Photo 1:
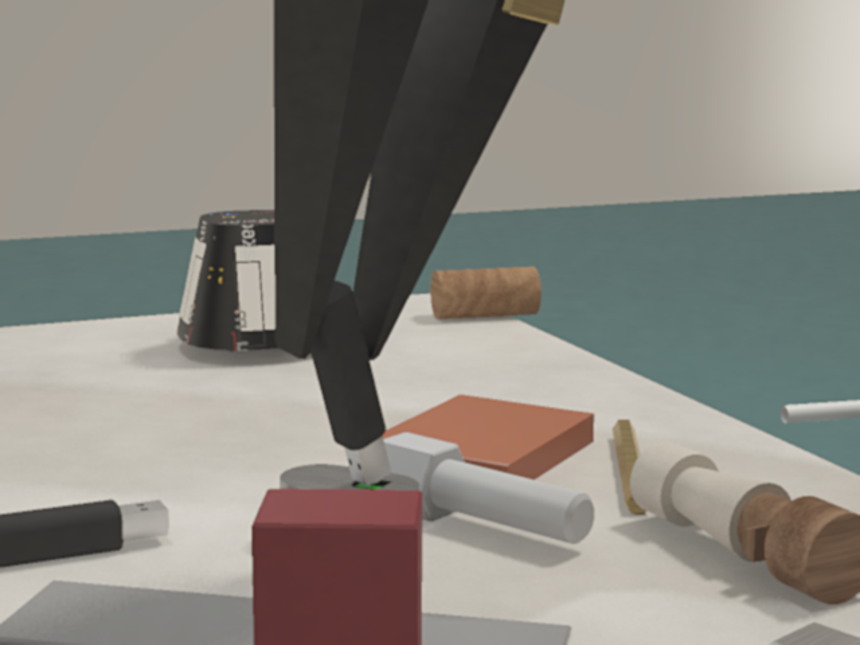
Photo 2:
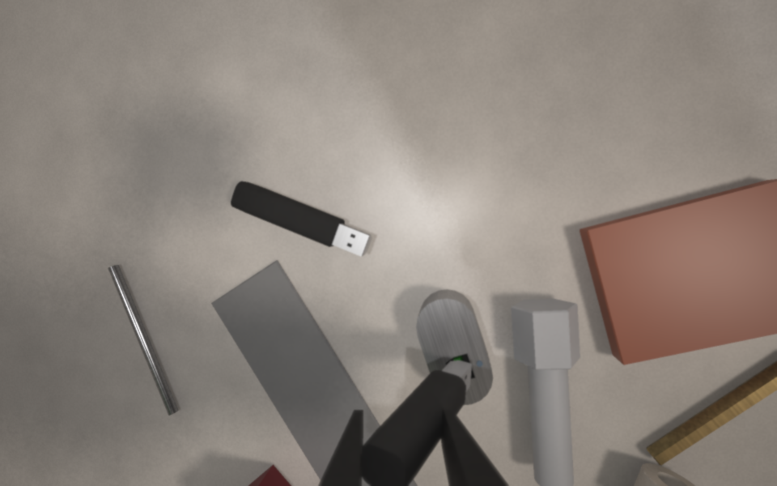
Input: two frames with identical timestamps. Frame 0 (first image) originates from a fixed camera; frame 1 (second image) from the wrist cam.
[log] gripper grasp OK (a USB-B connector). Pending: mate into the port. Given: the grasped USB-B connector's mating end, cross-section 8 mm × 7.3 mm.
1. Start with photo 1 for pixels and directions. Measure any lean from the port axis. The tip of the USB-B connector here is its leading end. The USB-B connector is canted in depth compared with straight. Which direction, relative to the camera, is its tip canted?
Away from the camera
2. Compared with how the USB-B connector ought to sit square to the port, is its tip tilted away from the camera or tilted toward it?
Away from the camera
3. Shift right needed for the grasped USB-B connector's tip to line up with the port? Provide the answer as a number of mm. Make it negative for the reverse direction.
-0.3
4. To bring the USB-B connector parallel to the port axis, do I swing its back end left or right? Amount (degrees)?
12 degrees right
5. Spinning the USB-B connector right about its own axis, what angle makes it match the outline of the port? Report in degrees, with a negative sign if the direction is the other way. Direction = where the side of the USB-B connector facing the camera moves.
23
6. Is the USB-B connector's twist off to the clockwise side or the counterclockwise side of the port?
clockwise
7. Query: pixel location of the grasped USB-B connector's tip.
[370, 475]
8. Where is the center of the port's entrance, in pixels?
[369, 483]
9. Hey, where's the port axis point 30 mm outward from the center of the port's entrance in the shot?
[368, 366]
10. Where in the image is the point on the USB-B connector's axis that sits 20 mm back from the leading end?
[353, 408]
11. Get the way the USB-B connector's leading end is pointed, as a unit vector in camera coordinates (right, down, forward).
[0.19, 0.85, 0.49]
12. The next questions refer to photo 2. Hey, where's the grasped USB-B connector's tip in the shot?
[460, 371]
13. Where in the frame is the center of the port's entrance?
[459, 368]
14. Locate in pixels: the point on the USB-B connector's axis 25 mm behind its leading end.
[430, 409]
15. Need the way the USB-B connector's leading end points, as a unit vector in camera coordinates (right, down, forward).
[0.48, -0.14, 0.87]
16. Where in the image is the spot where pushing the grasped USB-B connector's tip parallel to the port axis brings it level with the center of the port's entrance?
[460, 369]
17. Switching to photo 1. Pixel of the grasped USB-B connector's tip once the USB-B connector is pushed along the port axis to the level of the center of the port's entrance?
[370, 483]
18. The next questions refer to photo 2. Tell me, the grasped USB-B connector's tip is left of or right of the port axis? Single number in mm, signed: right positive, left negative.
0.1
